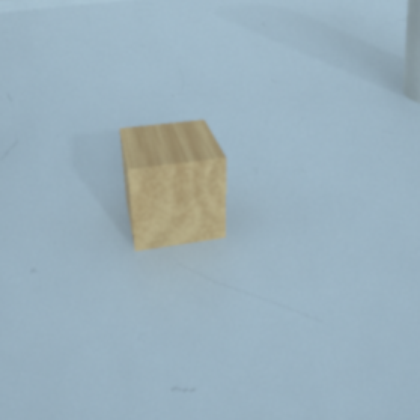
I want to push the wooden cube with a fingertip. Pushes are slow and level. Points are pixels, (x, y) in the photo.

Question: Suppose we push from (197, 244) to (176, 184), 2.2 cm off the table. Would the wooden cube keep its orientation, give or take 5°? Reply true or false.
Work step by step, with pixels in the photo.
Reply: In the photo, it goes mostly up.
The center of mass is at (171, 181). Projected to the push's height, it's at (170, 167).
The push's line passes through the center of mass.
Pushing up, through the center of mass, slides it with almost no turn.
Answer: true
